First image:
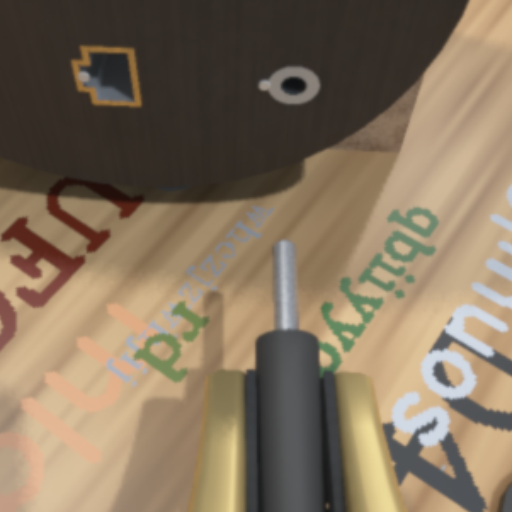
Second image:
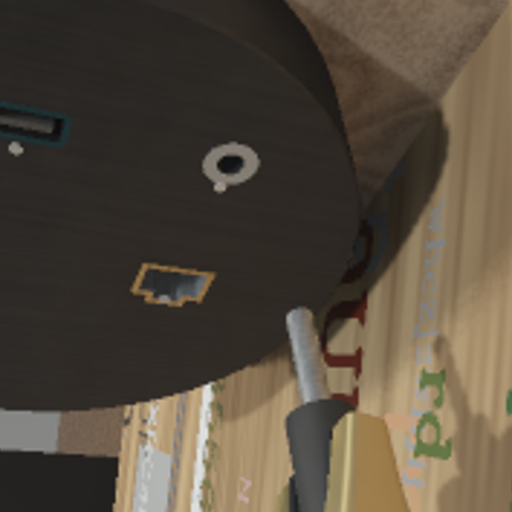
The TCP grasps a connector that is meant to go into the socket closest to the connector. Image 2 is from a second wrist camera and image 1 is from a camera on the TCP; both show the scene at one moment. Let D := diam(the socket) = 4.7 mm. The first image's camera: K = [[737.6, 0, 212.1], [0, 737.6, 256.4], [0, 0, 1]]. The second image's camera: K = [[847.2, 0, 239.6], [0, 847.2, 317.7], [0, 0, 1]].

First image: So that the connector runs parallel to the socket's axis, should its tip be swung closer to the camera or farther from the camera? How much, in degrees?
0 deg

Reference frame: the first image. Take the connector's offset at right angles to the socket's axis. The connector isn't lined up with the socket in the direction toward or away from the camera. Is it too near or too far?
Too far

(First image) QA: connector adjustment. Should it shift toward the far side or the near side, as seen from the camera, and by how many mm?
Near side, 8.0 mm

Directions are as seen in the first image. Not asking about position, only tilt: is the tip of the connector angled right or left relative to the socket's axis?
left

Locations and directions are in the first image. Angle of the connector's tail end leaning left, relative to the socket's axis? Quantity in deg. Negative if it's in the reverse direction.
-3
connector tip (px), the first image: [284, 244]
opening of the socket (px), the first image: [293, 85]
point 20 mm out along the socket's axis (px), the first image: [291, 174]
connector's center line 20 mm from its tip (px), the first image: [287, 354]
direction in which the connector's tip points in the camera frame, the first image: [0.03, -0.85, 0.52]
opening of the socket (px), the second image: [230, 164]
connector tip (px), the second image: [298, 313]
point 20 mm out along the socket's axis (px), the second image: [243, 259]
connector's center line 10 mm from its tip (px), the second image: [310, 369]
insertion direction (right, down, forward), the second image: [-0.10, -0.82, 0.57]
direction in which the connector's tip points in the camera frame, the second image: [-0.12, -0.79, 0.60]
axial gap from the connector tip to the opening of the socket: 28.4 mm
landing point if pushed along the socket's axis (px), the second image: [274, 174]
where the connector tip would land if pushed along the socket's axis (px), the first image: [288, 116]

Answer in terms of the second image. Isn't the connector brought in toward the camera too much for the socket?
No

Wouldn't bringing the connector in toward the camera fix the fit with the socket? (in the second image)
Yes

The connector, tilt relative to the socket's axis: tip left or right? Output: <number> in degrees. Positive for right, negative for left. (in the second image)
-1
